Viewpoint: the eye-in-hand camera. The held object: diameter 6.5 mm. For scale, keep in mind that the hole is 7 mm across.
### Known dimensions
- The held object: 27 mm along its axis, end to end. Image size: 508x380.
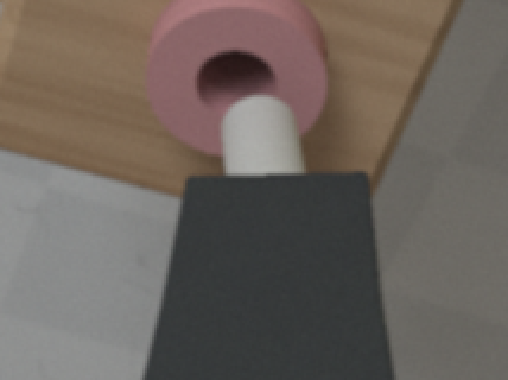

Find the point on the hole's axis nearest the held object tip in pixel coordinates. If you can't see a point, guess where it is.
(234, 107)

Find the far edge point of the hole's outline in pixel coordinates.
(234, 117)

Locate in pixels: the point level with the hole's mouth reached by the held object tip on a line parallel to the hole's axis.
(260, 105)

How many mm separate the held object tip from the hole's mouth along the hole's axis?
3 mm

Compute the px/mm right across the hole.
11.7

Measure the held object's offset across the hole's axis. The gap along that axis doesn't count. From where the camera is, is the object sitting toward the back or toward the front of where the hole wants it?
back

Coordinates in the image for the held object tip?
(259, 128)

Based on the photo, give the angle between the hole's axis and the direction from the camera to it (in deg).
34°

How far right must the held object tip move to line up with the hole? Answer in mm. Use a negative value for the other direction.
-2

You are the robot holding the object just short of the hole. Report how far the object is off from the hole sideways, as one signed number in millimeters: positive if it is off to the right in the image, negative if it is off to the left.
+2 mm

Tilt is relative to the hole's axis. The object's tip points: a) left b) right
a

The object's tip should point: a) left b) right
b

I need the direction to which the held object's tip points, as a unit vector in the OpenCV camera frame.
[-0.10, -0.56, 0.82]

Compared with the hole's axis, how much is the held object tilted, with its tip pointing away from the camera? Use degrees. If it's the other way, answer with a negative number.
4

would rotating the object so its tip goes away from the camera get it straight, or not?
no

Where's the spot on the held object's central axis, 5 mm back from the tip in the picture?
(263, 160)

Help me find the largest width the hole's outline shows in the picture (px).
81 px

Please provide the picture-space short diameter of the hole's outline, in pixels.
67 px
